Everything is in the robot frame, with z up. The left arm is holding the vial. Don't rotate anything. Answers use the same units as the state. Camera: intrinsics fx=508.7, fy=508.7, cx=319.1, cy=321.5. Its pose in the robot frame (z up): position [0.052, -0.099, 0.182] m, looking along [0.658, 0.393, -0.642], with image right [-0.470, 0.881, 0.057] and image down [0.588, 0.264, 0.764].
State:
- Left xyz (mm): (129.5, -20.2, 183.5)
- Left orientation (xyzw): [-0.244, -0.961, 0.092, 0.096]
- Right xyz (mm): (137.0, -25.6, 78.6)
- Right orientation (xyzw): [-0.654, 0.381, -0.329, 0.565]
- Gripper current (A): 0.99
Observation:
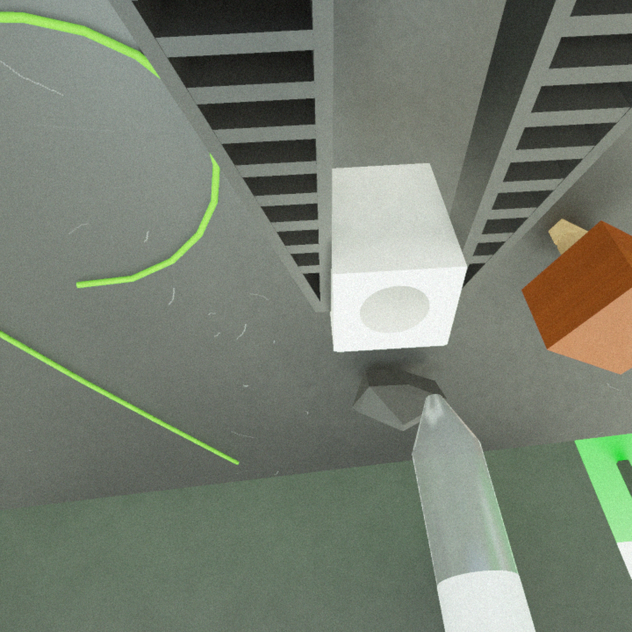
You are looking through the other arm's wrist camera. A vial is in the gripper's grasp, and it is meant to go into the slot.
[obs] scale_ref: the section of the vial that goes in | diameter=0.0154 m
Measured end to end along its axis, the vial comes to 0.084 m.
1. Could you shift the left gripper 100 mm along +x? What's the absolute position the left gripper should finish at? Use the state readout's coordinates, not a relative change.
(229.5, -20.2, 183.5)

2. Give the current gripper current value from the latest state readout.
0.99 A

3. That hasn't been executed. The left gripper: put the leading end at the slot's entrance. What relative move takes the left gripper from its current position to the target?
(-2.5, -9.1, -21.5)
